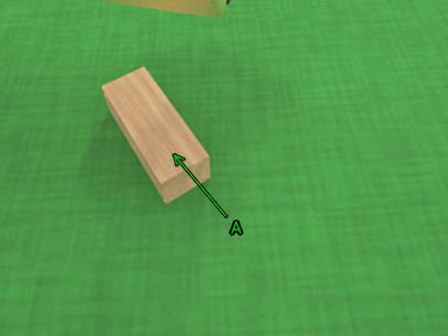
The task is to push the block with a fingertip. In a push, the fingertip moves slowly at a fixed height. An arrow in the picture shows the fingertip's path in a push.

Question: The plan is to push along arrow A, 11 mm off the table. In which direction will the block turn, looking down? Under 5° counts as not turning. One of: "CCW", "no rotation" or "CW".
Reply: no rotation
